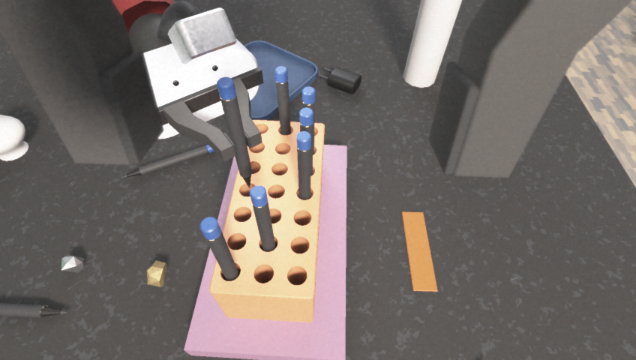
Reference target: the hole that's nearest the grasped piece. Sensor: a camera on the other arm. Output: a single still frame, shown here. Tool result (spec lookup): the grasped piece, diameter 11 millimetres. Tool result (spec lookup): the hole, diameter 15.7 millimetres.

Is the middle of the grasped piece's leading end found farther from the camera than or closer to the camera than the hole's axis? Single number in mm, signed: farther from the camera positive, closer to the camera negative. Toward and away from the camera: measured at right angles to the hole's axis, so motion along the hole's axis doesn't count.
-1
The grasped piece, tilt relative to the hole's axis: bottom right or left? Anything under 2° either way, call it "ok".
ok
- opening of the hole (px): (247, 189)
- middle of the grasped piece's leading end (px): (249, 187)
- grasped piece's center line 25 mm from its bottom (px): (245, 170)
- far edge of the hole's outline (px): (246, 183)
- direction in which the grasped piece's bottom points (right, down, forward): [-0.02, 0.60, 0.80]
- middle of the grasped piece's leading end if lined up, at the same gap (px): (247, 187)
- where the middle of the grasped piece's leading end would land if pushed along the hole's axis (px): (249, 189)
